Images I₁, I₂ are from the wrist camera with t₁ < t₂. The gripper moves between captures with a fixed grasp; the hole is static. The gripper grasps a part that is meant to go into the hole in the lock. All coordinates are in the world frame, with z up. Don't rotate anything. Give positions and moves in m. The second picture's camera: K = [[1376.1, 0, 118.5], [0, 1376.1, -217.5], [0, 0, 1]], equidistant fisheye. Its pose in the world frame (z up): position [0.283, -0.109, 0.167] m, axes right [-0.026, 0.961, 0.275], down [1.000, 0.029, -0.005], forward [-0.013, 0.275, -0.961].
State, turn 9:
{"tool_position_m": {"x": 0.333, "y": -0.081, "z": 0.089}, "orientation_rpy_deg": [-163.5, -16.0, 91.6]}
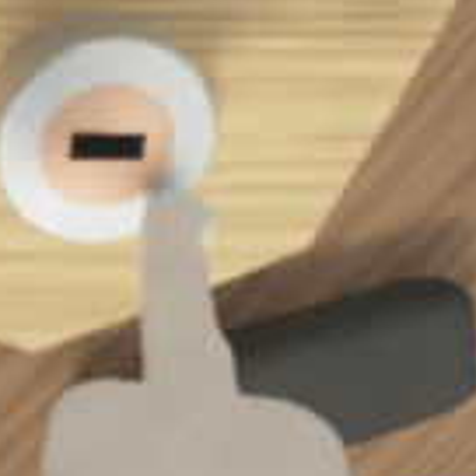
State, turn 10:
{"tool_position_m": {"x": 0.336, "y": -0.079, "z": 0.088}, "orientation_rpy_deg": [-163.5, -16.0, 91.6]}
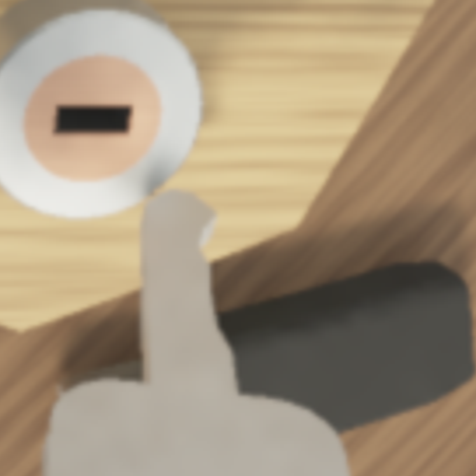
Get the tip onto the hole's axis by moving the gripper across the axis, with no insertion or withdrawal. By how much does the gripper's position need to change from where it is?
{"x": -0.008, "y": -0.008, "z": 0.002}
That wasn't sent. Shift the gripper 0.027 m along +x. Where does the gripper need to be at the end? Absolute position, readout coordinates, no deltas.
{"x": 0.363, "y": -0.079, "z": 0.088}
